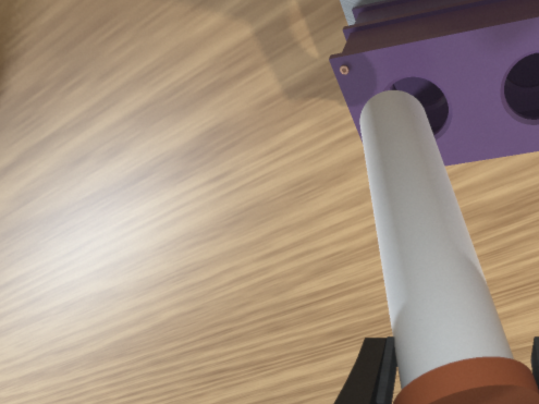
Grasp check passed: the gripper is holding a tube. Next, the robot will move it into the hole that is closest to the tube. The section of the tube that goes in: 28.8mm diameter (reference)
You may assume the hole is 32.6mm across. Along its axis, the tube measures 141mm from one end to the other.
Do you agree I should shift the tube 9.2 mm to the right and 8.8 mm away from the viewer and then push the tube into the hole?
No. Tilt the tube's tail end 13 degrees to the left and 4 degrees away from the viewer, pivoting on its leading end. Then make that move, and slide it straight in.
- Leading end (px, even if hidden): [393, 122]
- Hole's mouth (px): [415, 111]
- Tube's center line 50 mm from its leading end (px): [411, 190]
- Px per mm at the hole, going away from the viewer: 1.9
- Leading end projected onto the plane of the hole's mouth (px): [400, 90]
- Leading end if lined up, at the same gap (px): [411, 144]
